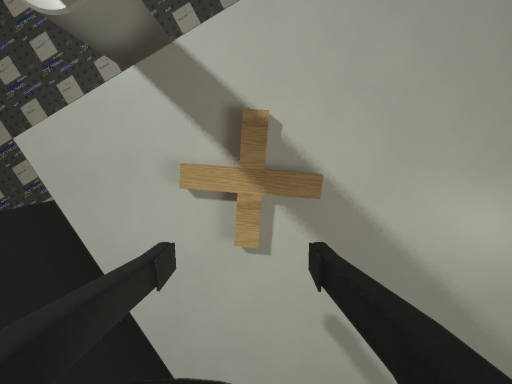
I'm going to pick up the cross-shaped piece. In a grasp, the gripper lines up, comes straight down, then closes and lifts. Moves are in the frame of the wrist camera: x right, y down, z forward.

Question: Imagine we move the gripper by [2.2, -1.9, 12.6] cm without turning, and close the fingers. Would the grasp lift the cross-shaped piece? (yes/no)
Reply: yes

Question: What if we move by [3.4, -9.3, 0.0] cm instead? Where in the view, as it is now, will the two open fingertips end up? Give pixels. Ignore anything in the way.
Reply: [234, 94] and [367, 92]

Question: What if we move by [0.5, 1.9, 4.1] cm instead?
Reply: [200, 265] and [302, 265]

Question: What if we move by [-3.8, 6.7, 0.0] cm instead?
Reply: [108, 372] and [241, 373]

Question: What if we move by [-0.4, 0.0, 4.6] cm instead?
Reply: [190, 239] and [289, 239]

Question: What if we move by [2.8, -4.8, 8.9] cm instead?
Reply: [237, 179] and [317, 179]

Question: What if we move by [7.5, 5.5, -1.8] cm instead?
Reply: [314, 375] and [469, 376]

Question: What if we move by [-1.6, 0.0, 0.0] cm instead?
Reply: [148, 255] and [280, 255]

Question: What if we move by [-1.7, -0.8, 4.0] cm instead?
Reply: [170, 230] and [273, 229]
